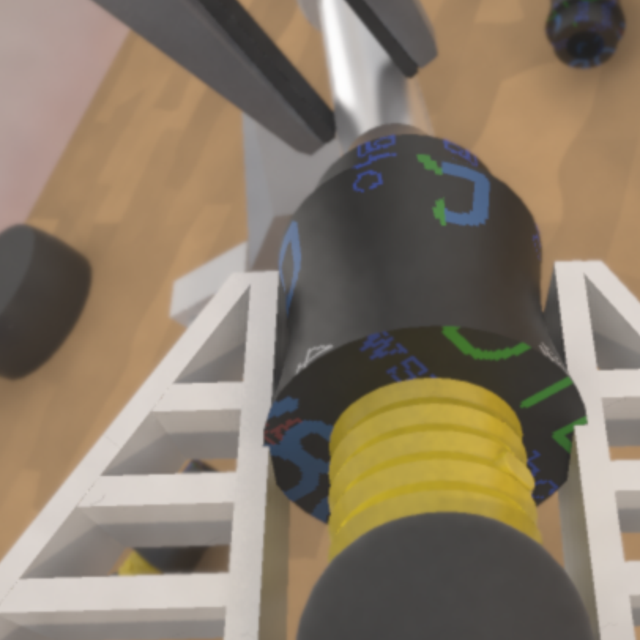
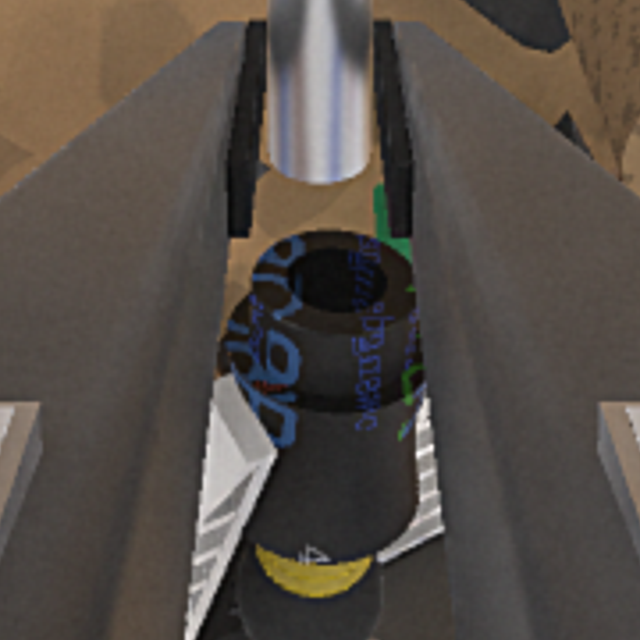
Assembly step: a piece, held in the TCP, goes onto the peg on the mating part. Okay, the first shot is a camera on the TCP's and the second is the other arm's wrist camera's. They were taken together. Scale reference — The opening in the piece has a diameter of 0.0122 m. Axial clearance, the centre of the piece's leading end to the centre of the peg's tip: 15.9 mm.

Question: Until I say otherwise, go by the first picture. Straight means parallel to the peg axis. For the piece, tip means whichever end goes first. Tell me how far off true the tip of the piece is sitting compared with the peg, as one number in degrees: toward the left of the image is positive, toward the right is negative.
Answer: -4.6°
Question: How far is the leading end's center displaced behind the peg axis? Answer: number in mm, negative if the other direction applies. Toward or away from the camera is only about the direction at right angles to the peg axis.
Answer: -4
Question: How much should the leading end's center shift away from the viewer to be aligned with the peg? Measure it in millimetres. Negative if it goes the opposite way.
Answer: 4
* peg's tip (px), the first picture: (392, 167)
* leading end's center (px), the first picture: (406, 218)
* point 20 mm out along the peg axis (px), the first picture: (415, 270)
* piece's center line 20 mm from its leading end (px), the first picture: (417, 350)
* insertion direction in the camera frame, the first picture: [-0.13, -0.66, 0.74]
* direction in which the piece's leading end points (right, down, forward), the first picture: [-0.05, -0.67, 0.74]
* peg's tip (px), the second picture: (319, 152)
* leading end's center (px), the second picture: (336, 279)
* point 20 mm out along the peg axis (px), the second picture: (319, 288)
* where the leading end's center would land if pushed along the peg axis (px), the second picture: (337, 168)
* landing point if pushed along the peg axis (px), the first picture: (388, 140)
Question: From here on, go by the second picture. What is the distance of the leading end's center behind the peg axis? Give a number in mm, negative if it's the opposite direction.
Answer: -3
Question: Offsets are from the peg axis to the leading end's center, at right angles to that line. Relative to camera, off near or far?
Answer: Near
